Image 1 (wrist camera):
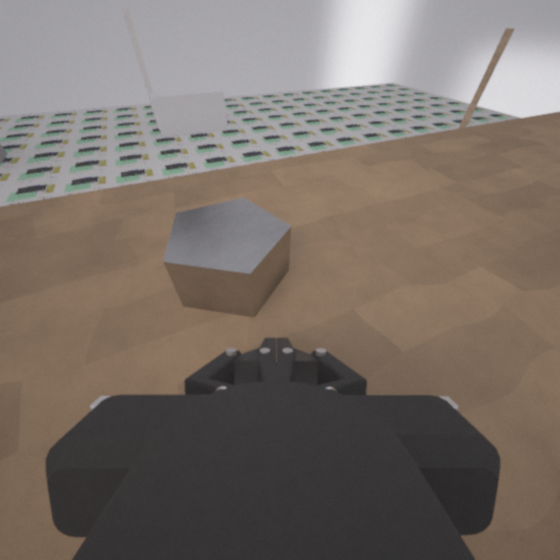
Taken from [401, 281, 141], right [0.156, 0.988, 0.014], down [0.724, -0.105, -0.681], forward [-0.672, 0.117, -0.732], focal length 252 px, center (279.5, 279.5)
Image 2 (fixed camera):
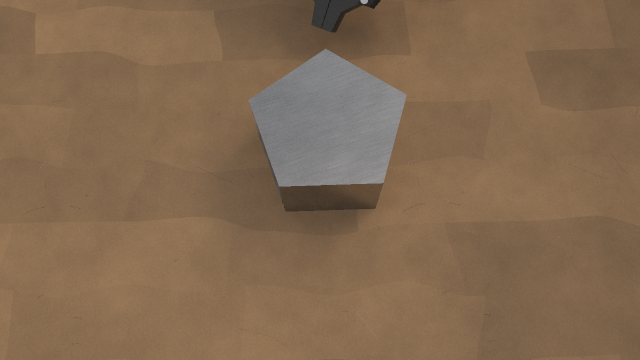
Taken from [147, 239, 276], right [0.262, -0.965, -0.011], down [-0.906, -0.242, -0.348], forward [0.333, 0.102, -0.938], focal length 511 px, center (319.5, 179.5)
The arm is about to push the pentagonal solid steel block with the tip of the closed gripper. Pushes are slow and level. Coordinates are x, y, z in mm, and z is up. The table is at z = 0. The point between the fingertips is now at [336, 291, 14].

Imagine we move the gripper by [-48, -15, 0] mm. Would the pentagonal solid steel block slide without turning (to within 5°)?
Yes

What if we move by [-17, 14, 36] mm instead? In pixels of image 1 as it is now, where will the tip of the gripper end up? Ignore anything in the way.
[299, 278]
